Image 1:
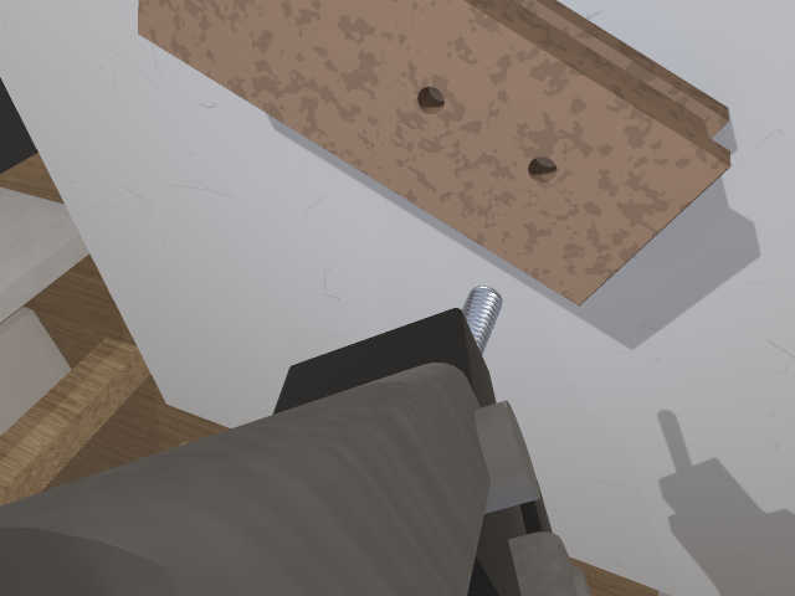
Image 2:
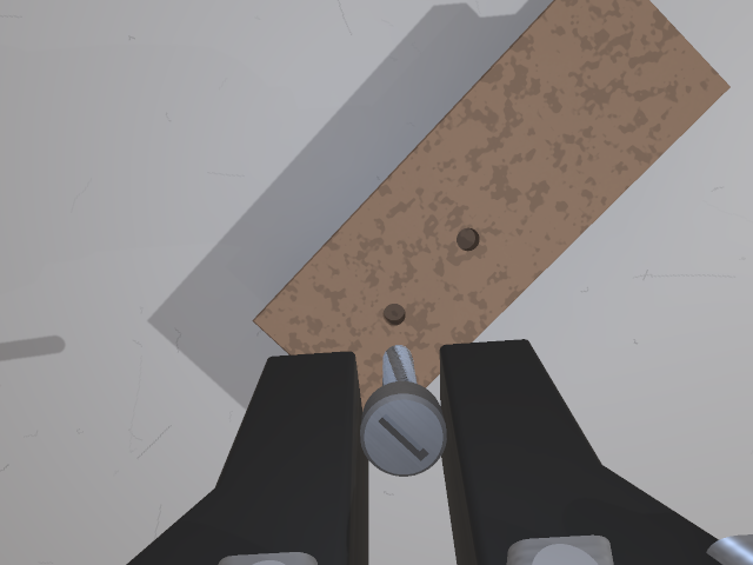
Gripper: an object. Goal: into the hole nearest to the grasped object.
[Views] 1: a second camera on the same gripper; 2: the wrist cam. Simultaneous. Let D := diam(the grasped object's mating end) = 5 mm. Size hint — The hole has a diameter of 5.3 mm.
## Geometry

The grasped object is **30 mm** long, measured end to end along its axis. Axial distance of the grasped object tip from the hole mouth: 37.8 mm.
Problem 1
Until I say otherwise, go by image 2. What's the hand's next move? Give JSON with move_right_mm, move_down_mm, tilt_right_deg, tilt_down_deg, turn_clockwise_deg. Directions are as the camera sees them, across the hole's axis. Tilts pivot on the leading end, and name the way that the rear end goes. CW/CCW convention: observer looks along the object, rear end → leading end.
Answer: {"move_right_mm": -0.1, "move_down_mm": 0.1, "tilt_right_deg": 0, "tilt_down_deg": 0, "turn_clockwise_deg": 0}
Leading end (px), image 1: (486,298)
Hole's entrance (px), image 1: (542,169)
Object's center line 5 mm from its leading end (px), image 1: (475,321)
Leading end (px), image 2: (397,359)
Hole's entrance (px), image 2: (394,314)
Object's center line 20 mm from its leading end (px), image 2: (401,402)
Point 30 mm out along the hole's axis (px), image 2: (396,347)
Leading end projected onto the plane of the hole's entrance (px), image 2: (394,314)
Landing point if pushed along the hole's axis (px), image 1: (541,169)
